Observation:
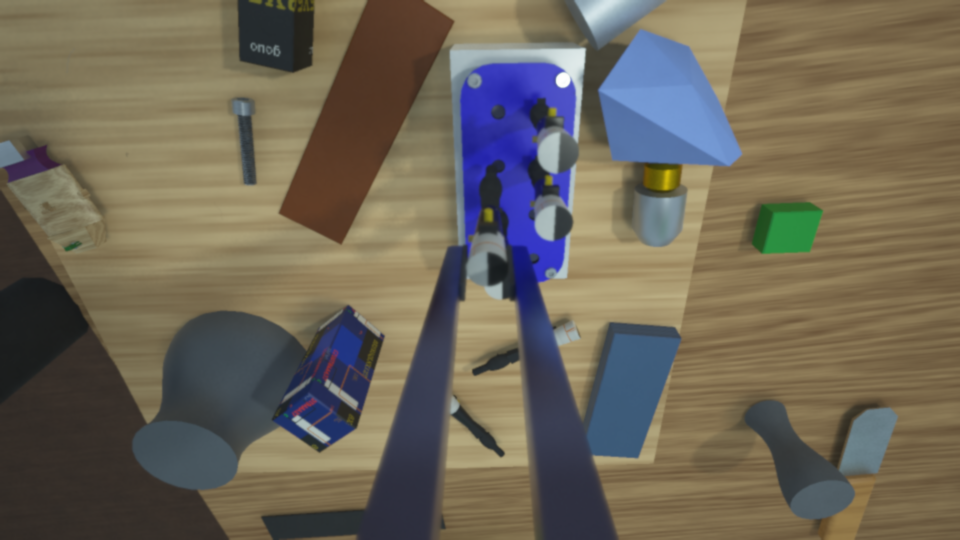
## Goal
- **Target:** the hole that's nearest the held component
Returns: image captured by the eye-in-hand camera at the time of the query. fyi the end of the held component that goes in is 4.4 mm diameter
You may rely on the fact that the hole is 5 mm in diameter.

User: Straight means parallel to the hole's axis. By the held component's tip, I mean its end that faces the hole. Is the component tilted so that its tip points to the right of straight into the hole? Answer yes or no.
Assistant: yes
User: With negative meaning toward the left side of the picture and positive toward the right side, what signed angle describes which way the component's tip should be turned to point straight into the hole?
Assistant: -2°
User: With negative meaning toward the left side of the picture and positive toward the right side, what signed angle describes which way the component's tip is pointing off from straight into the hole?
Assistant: +2°
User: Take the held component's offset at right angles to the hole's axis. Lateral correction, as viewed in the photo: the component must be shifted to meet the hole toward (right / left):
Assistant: Right
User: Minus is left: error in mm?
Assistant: -3 mm
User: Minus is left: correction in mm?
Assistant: 3 mm
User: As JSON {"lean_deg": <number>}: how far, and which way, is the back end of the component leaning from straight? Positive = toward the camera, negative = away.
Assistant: {"lean_deg": -5}
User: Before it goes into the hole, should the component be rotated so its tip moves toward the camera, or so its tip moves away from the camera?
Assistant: It should be rotated so its tip moves away from the camera.
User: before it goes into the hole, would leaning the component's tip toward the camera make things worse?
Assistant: yes
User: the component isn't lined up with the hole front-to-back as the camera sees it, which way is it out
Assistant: forward, toward the camera
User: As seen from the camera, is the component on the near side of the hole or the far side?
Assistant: near
